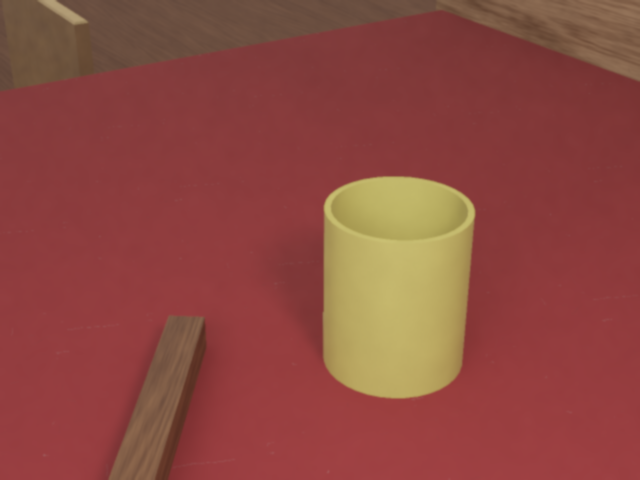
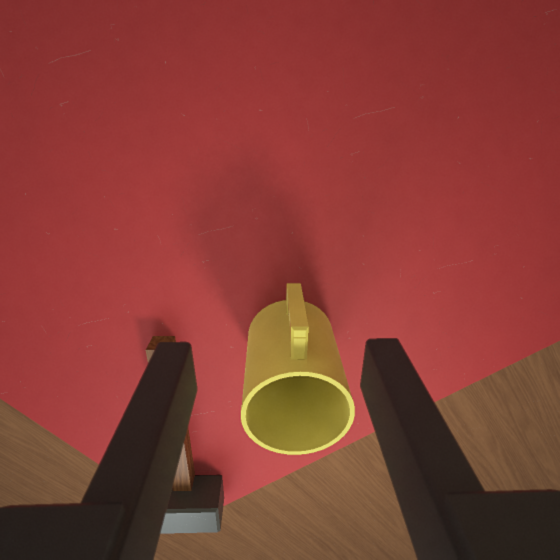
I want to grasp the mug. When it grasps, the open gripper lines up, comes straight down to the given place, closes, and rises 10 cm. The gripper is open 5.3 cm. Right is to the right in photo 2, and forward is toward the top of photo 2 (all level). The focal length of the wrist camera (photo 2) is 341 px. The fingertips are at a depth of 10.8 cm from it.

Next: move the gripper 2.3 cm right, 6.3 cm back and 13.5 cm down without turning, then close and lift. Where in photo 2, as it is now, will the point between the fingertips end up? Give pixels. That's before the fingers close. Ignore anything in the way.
(305, 312)

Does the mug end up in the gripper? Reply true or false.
true

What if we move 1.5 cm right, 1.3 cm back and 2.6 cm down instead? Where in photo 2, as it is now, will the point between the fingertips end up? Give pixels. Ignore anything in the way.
(313, 347)

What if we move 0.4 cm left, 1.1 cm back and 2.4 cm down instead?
(266, 346)
